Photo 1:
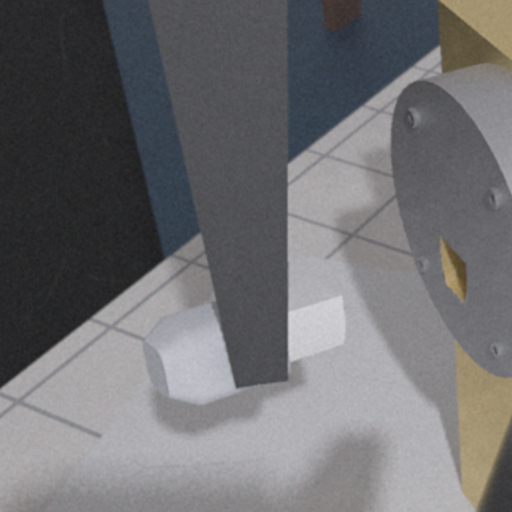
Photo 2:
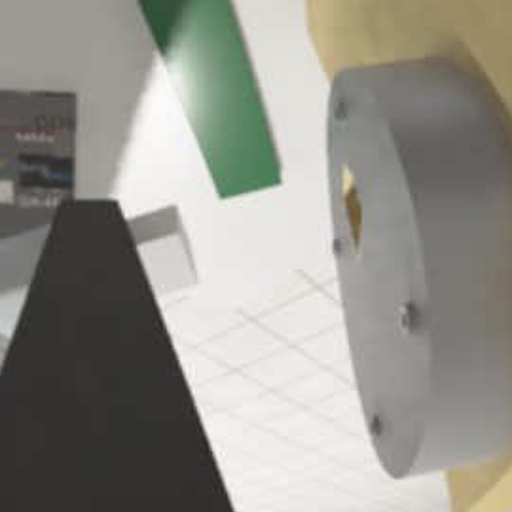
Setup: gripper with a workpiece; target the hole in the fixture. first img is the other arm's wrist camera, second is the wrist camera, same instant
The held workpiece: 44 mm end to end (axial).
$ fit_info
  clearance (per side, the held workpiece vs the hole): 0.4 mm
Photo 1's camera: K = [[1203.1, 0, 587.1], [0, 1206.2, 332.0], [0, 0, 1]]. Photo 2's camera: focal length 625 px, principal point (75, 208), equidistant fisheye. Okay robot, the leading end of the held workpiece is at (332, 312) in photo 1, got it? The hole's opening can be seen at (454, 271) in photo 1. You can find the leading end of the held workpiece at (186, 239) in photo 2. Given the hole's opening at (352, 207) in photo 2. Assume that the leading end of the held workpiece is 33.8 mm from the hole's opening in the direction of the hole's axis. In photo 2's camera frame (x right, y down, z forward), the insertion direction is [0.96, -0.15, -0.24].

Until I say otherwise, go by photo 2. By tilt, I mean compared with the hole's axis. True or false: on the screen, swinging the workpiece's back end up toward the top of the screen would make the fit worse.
False
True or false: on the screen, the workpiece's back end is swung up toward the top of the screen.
False
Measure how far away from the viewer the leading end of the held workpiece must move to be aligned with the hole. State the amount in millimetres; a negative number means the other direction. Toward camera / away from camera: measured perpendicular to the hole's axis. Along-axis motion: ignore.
-0.1
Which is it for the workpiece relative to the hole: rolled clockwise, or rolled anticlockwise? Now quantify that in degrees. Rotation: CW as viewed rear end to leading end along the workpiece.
Anticlockwise, 14.4°
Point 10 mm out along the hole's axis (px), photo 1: (419, 283)
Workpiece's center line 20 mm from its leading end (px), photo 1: (256, 336)
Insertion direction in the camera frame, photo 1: [0.84, -0.33, 0.43]
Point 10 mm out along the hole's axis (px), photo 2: (303, 214)
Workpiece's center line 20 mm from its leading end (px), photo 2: (92, 268)
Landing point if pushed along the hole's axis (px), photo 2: (353, 214)
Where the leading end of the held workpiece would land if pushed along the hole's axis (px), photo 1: (455, 270)
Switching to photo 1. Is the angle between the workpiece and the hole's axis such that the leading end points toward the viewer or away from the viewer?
Away
